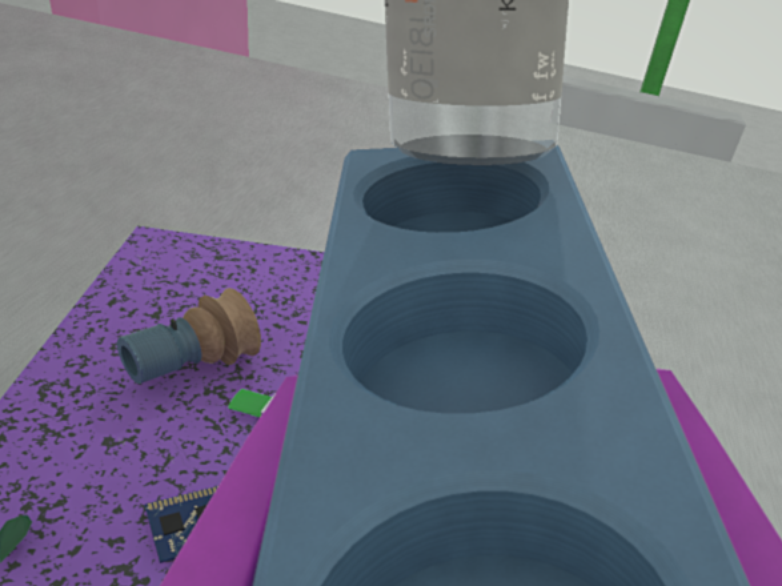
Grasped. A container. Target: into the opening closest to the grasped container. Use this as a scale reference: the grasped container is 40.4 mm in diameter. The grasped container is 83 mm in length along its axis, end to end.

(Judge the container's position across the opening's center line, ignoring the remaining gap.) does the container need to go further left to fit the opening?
yes
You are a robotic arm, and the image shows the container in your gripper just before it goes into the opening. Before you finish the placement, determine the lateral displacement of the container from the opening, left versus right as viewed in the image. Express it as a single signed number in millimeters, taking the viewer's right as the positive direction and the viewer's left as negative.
+5.9 mm
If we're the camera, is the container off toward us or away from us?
away from us
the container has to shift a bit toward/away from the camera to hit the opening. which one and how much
toward, 3.8 mm
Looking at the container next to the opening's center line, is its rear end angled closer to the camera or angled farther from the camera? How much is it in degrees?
9.2° farther
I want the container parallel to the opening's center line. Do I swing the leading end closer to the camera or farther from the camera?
Farther
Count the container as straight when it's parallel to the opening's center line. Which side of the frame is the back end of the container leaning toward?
Right
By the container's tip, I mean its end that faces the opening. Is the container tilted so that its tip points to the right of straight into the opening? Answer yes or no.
no
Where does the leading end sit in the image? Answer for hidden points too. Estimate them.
(473, 148)
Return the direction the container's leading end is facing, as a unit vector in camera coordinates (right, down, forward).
[-0.02, 0.86, 0.52]
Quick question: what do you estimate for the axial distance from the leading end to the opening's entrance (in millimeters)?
8.1
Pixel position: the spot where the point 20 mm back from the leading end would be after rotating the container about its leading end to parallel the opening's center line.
(471, 59)
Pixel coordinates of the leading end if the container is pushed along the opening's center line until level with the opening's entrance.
(474, 180)
